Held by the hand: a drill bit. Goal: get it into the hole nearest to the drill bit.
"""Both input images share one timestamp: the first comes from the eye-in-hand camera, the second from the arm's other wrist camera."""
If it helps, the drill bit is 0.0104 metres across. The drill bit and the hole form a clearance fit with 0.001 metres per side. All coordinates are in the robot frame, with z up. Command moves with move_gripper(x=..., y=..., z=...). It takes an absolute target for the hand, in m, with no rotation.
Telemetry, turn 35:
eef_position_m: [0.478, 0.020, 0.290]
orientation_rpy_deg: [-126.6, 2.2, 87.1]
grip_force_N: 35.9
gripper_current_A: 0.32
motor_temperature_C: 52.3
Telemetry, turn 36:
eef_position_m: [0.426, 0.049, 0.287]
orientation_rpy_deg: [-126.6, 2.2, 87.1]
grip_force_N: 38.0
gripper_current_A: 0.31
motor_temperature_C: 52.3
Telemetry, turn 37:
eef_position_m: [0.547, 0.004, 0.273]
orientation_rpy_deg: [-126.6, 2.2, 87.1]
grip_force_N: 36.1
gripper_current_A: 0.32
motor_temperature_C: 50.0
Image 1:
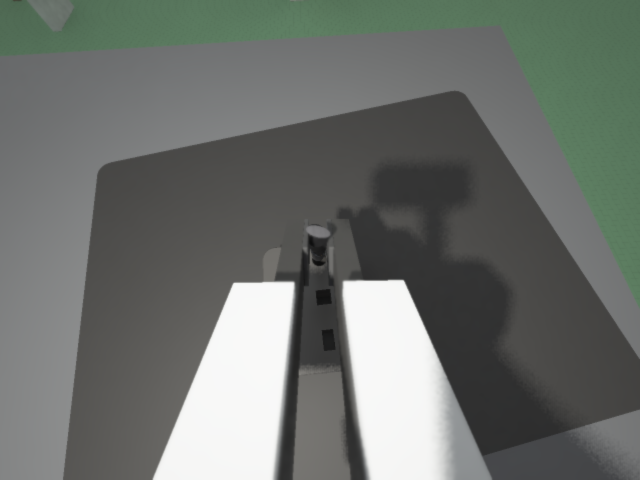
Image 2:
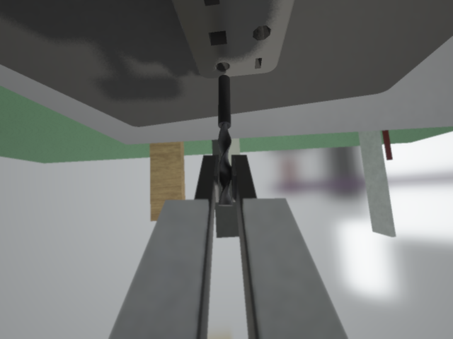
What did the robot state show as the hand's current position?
[0.547, 0.004, 0.273]
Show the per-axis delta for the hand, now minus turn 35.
[0.069, -0.016, -0.017]
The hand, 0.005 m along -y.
move_gripper(x=0.547, y=-0.001, z=0.273)
